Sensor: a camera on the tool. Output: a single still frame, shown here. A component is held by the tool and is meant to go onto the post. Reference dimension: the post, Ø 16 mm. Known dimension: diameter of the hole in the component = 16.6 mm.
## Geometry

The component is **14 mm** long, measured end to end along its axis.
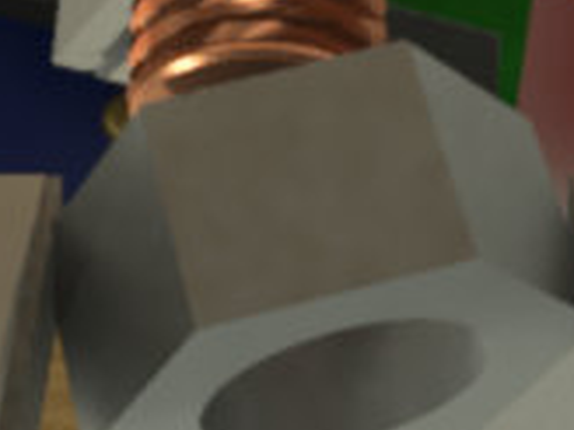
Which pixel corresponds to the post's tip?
(257, 120)
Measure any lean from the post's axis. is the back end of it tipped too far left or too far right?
right
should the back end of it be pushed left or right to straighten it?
left
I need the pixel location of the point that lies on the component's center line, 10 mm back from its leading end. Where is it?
(329, 331)
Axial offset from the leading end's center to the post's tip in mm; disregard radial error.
3.8 mm
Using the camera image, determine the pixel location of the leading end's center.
(285, 177)
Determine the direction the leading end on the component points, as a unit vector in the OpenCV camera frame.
[-0.24, -0.81, 0.53]
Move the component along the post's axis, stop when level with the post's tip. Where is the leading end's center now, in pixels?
(285, 120)
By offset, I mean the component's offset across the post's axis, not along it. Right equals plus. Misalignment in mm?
1.7 mm
